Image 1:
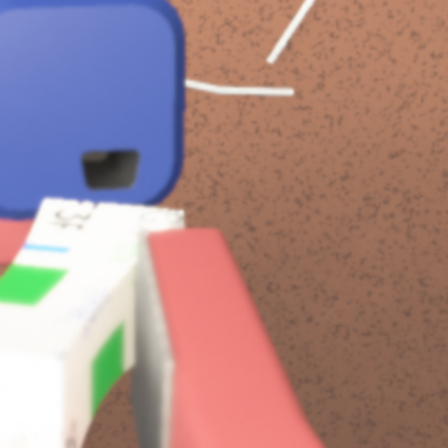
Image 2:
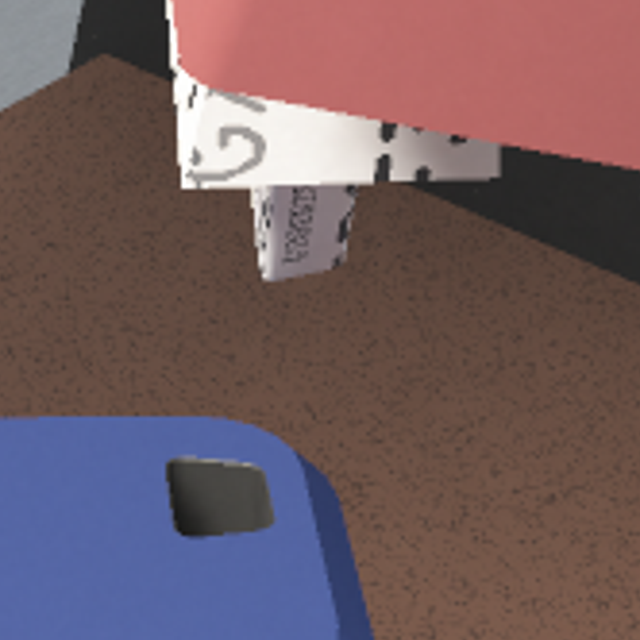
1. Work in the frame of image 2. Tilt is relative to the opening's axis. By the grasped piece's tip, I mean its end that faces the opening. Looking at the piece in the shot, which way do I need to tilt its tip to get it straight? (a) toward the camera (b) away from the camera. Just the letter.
a

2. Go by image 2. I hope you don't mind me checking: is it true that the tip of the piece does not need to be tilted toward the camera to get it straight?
No

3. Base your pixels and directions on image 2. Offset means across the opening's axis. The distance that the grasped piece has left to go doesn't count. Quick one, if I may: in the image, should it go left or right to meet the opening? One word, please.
left

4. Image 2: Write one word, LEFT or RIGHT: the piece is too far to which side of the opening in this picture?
RIGHT

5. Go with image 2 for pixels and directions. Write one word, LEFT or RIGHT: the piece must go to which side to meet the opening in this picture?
LEFT
